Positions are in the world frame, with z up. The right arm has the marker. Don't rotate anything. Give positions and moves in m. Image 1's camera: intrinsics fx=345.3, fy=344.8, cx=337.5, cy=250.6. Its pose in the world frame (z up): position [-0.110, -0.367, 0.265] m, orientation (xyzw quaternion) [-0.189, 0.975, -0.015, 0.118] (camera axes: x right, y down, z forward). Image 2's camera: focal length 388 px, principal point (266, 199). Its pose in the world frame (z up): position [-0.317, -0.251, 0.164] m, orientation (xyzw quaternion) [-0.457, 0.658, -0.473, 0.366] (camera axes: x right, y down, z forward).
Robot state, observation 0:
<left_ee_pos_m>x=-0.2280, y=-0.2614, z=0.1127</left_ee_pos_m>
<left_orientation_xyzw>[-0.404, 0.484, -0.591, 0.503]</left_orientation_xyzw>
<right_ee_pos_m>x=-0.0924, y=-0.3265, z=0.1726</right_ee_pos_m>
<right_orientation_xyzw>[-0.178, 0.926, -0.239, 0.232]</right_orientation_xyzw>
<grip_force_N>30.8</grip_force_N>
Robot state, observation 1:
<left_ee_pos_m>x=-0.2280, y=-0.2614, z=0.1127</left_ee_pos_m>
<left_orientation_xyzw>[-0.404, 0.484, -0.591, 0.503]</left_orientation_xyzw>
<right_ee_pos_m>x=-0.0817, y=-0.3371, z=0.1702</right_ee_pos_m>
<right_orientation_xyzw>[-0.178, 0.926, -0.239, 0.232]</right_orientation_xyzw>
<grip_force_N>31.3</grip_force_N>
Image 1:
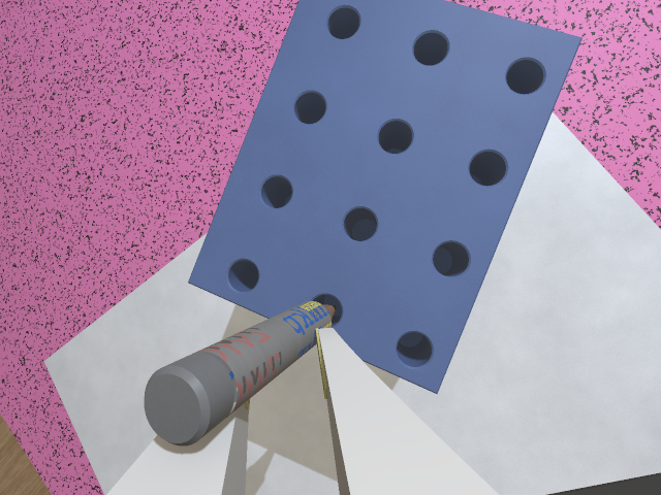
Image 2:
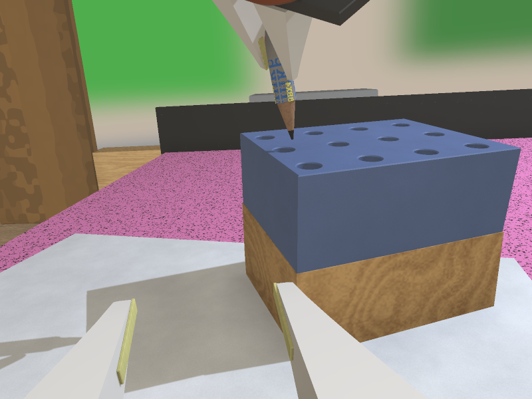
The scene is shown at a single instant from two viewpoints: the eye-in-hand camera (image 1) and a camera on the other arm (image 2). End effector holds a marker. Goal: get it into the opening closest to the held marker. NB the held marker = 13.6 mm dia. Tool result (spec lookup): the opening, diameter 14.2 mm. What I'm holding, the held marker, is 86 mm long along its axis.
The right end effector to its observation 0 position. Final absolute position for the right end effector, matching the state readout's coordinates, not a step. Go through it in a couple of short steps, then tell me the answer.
Now at x=-0.0817, y=-0.3371, z=0.1702
Move by x=-0.0107, y=0.0106, z=0.0024
x: -0.0817 - 0.0107 = -0.0924
y: -0.3371 + 0.0106 = -0.3265
z: 0.1702 + 0.0024 = 0.1726
Final answer: x=-0.0924, y=-0.3265, z=0.1726
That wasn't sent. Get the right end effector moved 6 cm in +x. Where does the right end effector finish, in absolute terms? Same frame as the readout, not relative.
x=-0.0217, y=-0.3371, z=0.1702
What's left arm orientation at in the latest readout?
[-0.404, 0.484, -0.591, 0.503]
